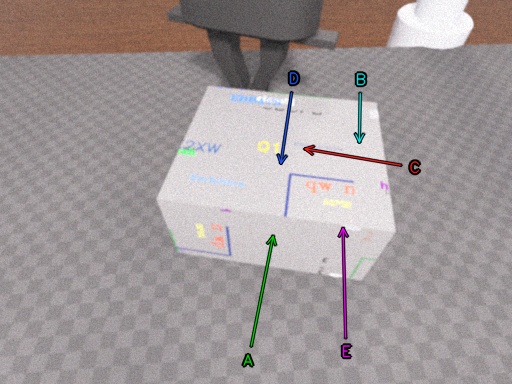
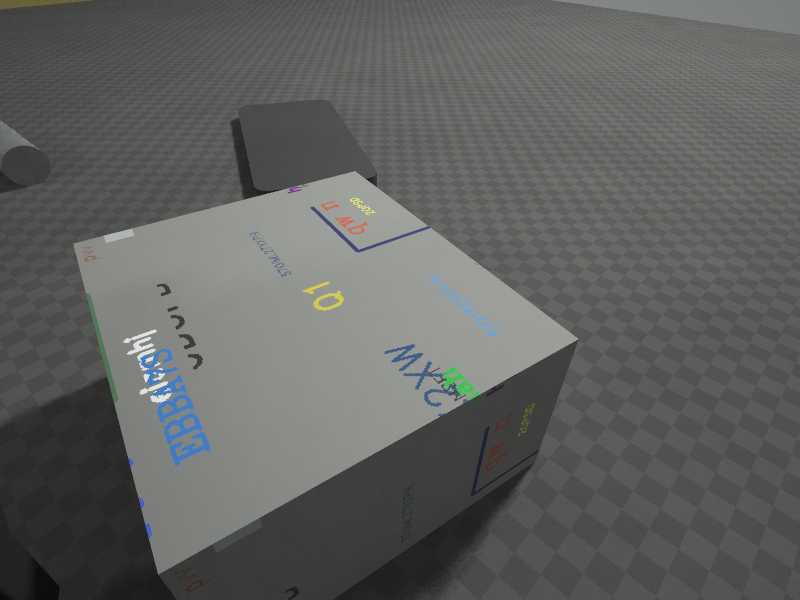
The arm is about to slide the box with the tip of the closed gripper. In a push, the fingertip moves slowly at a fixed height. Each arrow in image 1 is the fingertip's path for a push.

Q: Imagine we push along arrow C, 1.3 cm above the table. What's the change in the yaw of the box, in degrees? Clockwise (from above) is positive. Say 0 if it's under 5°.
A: -33
